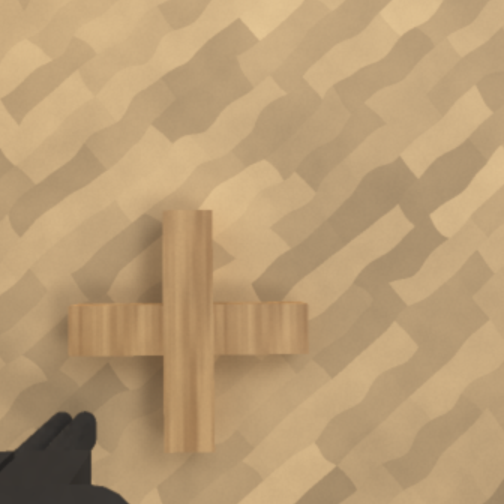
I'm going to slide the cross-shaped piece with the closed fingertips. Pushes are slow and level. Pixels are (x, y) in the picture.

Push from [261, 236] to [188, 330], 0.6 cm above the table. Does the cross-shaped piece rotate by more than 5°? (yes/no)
no
